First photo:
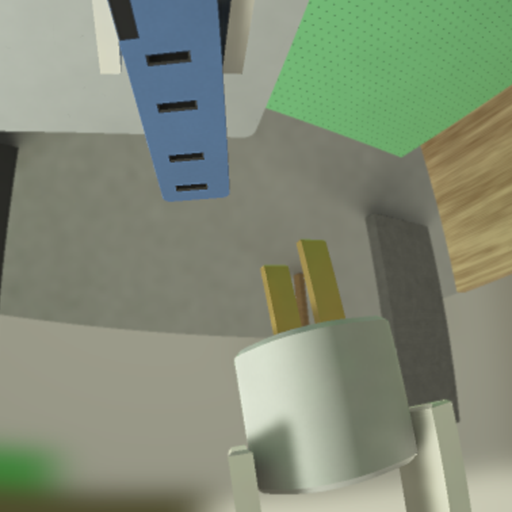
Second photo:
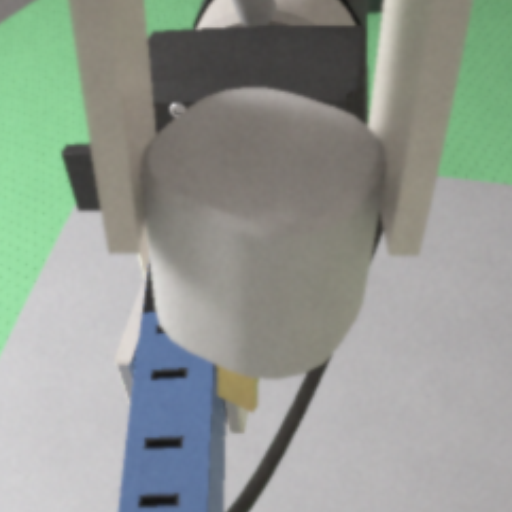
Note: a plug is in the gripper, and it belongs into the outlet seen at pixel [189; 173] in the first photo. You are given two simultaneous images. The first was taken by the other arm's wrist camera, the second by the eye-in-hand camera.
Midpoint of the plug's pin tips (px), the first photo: [291, 253]
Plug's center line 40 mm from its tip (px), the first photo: [332, 454]
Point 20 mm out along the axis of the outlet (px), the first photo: [192, 254]
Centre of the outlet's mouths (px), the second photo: [161, 471]
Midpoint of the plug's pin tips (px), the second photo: [258, 374]
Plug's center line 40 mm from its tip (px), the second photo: [263, 176]
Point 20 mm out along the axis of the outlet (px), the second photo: [138, 405]
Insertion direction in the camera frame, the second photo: [0.11, 0.61, 0.78]
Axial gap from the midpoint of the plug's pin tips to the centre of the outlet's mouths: 22.7 mm
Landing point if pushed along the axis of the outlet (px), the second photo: [268, 453]
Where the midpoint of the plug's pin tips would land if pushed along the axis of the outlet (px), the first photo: [277, 159]
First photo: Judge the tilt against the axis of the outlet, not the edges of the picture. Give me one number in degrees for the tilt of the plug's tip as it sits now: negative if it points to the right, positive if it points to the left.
+6°
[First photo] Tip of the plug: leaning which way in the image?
Left
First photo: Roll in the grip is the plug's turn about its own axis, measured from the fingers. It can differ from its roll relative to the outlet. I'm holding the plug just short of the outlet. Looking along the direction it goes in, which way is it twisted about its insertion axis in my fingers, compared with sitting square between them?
Clockwise
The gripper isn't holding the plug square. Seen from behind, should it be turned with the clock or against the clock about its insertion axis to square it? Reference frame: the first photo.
It should be turned against the clock.
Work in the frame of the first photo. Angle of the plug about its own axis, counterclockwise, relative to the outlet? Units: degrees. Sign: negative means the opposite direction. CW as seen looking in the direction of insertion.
-30
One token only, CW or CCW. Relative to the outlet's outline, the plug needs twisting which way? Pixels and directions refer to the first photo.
CCW
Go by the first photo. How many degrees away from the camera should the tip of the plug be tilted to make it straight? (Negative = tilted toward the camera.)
3°
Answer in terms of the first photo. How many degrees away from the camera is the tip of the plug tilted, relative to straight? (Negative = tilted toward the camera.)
-3°
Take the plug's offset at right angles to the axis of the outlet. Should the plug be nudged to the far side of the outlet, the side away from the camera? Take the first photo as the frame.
Yes
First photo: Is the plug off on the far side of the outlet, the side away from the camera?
No
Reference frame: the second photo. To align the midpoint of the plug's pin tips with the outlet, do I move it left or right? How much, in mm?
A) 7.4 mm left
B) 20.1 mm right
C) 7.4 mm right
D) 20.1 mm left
D
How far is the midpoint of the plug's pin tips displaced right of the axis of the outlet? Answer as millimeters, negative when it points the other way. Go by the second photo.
+20.1
